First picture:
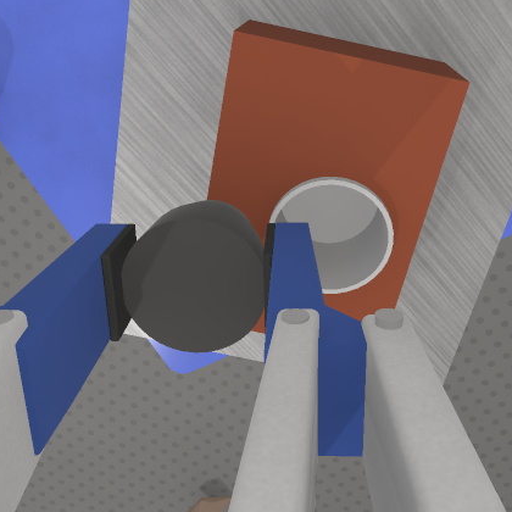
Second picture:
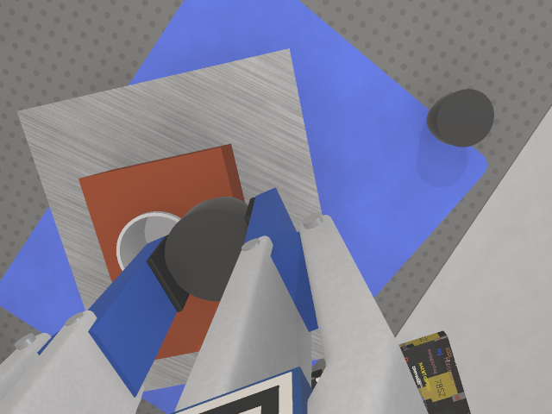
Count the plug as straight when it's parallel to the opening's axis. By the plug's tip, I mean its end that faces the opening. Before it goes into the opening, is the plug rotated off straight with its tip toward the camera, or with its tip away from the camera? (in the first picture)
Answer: It's rotated with its tip away from the camera.
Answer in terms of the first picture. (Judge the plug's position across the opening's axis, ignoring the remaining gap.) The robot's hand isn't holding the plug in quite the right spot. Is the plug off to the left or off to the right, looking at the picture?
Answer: It's off to the left.
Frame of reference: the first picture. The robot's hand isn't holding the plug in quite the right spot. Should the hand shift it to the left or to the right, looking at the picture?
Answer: It should shift it to the right.
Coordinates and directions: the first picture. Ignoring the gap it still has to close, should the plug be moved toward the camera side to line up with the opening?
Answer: Yes
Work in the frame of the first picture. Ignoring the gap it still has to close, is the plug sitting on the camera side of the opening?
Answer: No
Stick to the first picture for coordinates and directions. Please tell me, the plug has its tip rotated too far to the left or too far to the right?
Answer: Too far to the left.
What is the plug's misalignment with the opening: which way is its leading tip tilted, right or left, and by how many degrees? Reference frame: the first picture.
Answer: Left, 2 degrees
